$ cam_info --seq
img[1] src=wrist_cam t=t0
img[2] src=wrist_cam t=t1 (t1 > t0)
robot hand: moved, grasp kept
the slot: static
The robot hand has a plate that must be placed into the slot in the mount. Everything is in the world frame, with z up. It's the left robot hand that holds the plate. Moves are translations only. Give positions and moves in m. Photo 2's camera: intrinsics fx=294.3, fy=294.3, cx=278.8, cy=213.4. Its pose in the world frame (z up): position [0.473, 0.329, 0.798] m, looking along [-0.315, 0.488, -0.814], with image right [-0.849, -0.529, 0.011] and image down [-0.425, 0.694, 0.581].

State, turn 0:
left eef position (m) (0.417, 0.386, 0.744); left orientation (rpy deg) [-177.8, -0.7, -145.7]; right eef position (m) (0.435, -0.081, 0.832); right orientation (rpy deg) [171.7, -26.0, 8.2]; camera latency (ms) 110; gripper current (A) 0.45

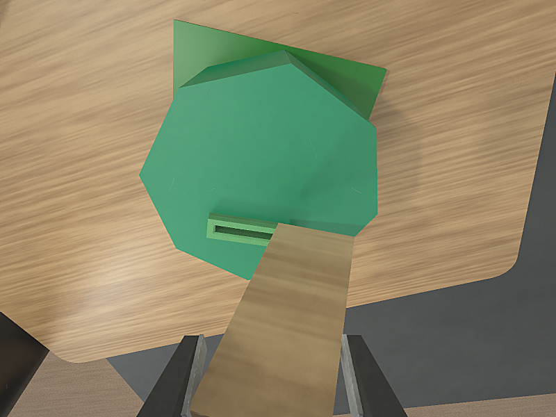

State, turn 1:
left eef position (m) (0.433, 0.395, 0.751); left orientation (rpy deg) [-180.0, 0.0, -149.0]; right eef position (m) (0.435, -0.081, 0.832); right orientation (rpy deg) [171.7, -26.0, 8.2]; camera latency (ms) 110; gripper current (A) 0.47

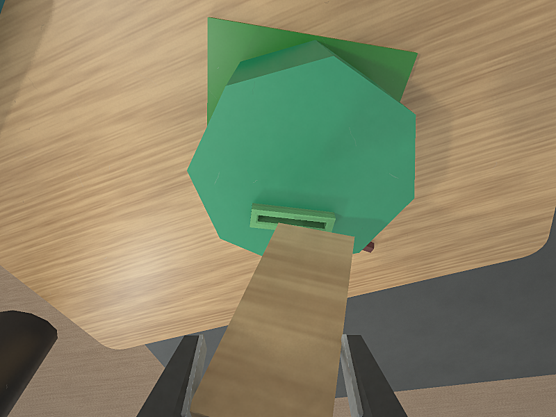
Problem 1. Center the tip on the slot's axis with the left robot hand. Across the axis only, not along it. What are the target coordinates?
(0.438, 0.404, 0.751)
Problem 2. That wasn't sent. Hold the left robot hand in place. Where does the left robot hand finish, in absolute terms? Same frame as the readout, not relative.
(0.433, 0.395, 0.751)
